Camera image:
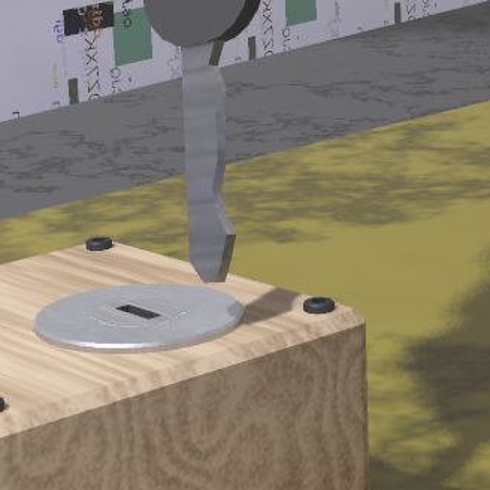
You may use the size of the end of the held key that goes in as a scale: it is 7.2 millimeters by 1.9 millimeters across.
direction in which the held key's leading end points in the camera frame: [0.04, 1.00, -0.01]
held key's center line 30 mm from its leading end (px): [205, 60]
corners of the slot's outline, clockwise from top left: [114, 308], [128, 304], [162, 315], [148, 319]
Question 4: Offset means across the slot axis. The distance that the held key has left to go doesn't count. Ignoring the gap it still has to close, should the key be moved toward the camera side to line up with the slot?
No
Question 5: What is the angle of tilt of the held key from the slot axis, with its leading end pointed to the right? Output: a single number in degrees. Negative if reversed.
-1
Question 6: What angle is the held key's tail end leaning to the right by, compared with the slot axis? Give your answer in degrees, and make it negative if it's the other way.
+1
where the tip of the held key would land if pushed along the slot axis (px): [216, 326]
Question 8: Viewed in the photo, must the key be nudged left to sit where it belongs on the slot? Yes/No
Yes
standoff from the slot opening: 6 mm
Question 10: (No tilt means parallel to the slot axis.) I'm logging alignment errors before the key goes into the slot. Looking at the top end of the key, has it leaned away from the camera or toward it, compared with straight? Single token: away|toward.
away
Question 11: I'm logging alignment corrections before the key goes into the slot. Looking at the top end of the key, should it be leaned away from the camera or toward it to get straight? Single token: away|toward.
toward
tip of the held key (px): [214, 282]
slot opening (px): [138, 312]
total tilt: 18°
